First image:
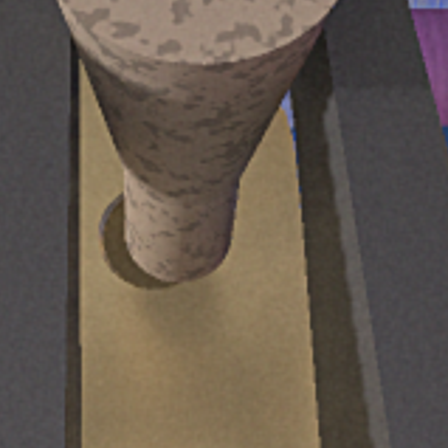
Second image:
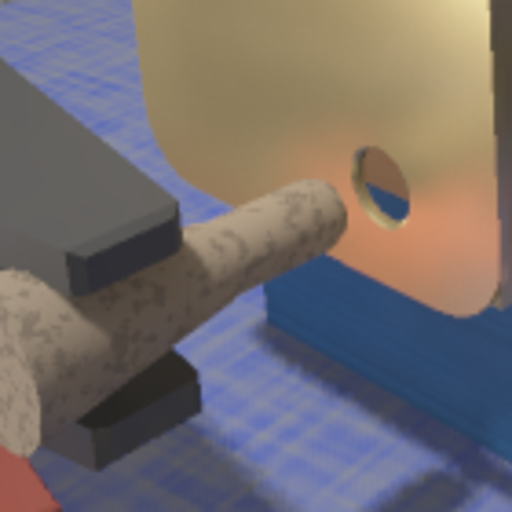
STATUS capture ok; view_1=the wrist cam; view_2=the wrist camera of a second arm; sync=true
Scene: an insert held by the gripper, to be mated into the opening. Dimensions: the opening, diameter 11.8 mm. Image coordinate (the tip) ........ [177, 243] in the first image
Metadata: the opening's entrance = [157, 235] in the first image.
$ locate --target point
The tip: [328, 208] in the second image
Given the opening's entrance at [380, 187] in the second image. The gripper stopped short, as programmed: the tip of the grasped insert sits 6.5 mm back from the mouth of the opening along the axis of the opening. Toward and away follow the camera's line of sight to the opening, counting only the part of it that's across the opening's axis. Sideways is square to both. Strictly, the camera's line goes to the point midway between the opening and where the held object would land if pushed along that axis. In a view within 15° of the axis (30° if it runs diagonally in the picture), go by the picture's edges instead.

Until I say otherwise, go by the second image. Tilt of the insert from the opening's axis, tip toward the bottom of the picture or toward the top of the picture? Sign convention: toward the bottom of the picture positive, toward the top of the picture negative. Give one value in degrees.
0.0
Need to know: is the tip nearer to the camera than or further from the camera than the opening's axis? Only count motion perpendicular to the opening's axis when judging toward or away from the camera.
further
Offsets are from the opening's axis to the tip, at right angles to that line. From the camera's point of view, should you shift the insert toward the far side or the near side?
The near side
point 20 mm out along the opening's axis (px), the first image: [159, 144]
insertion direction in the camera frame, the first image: [0.03, 0.54, 0.84]
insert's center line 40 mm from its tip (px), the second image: [75, 328]
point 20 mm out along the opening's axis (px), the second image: [267, 241]
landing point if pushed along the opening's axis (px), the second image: [362, 191]
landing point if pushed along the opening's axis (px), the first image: [176, 269]
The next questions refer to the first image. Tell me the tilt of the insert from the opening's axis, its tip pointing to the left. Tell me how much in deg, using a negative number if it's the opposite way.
0.0
